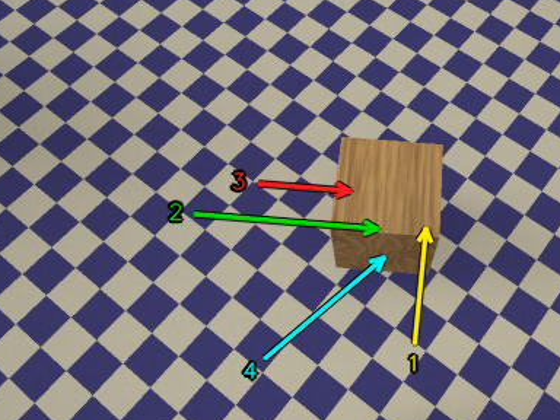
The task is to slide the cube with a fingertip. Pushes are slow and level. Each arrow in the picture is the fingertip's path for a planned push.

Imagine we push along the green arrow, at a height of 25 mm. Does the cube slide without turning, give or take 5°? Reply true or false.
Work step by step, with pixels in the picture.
The push goes from (195, 214) to (376, 228).
In the picture, it goes mostly right.
The center of mass is at (386, 209). Projected to the push's height, it's at (387, 198).
The push's line passes below the center of mass.
Pushing right, below the center of mass, turns it counterclockwise.
Answer: false
